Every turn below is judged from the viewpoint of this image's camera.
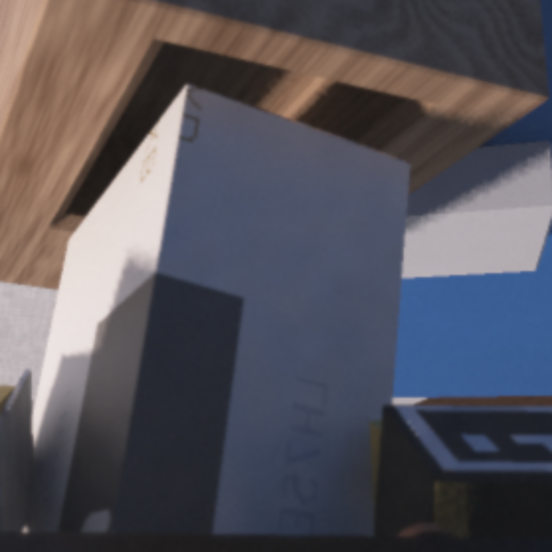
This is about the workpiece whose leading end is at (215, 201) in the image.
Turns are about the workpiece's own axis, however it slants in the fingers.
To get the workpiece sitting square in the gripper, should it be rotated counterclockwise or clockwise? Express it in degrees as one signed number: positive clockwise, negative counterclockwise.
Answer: -21.2
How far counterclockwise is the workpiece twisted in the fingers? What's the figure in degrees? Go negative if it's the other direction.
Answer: -21.2
